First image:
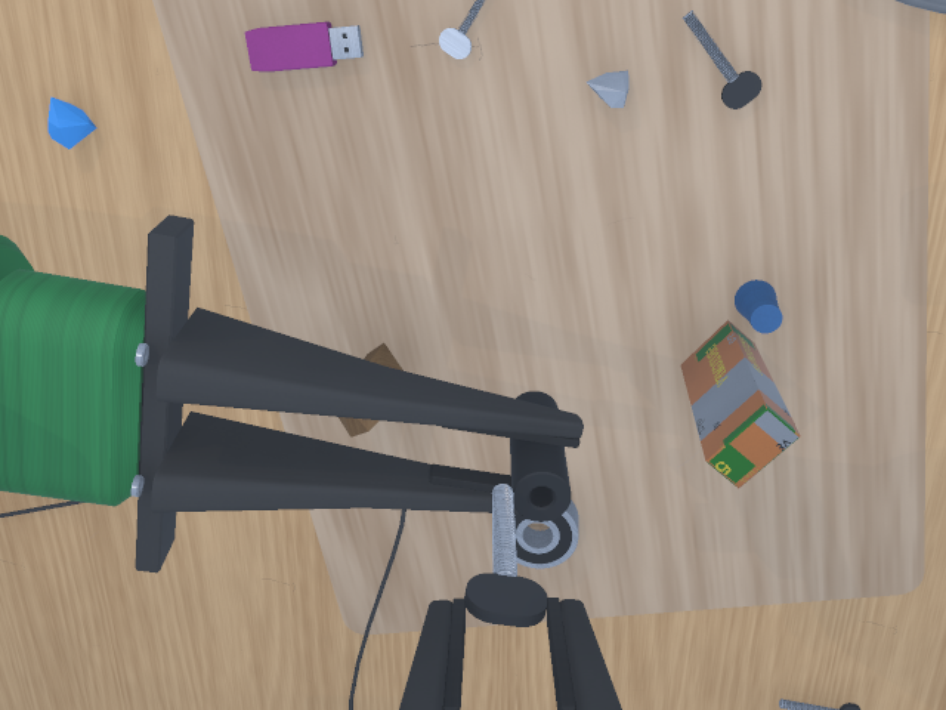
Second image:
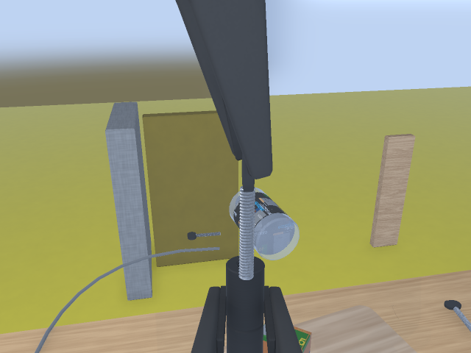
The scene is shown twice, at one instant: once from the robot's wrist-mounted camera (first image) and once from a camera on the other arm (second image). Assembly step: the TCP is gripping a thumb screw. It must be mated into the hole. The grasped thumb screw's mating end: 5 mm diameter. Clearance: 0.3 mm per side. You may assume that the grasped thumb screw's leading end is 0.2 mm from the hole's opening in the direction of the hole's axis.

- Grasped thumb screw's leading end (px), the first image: [502, 492]
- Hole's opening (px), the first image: [541, 498]
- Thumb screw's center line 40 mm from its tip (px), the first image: [506, 613]
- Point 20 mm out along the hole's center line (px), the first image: [546, 552]
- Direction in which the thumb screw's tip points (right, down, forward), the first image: [0.00, -0.43, 0.90]
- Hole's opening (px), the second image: [245, 263]
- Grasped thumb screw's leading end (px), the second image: [246, 276]
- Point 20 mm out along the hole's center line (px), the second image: [245, 210]
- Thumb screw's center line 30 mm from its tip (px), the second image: [247, 190]
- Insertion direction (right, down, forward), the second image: [0.00, 0.95, 0.30]
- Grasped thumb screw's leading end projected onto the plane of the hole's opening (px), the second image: [246, 277]
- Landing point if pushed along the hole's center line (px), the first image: [502, 491]
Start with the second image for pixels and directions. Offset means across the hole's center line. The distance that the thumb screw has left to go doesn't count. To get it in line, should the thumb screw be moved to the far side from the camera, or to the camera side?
To the far side from the camera, 9.1 mm.
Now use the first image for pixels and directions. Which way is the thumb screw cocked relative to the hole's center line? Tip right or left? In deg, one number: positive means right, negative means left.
0
